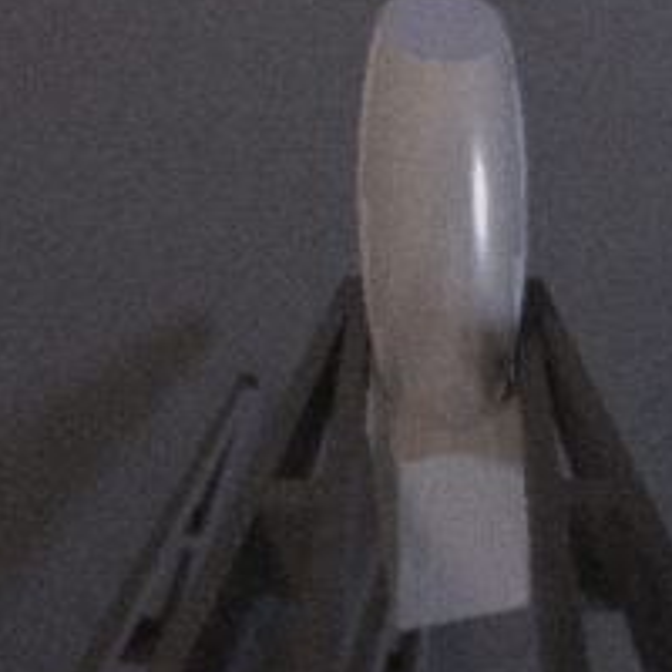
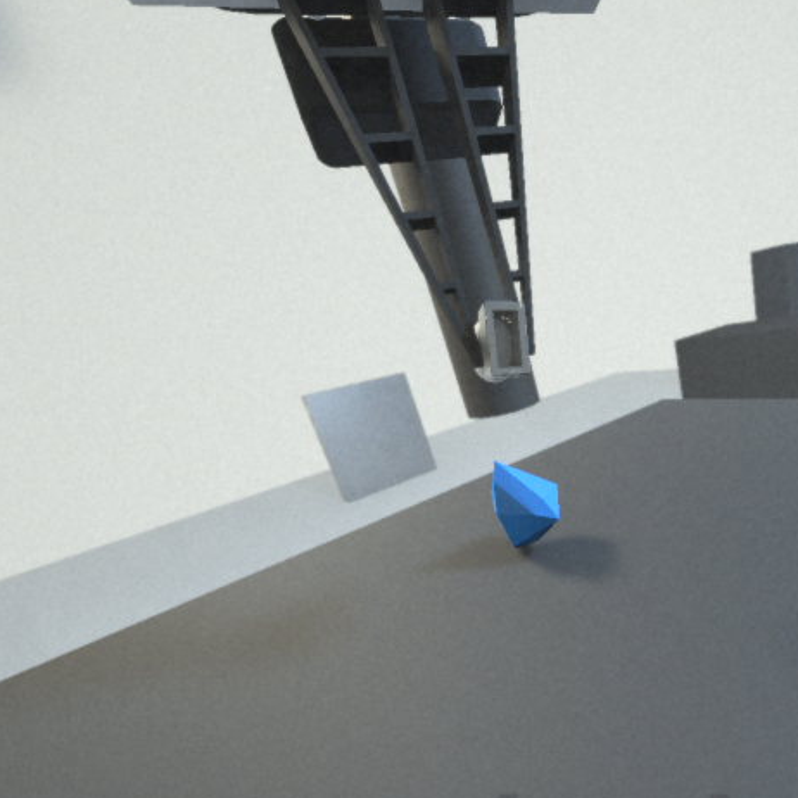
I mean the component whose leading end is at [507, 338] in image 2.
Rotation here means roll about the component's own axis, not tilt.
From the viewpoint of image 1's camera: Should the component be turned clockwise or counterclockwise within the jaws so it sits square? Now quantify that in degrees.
11° clockwise

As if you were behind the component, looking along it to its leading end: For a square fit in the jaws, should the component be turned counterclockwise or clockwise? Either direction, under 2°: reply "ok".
clockwise

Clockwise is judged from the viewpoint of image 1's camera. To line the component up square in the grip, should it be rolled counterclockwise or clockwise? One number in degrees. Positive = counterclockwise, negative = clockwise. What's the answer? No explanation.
-11

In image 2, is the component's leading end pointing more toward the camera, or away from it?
toward
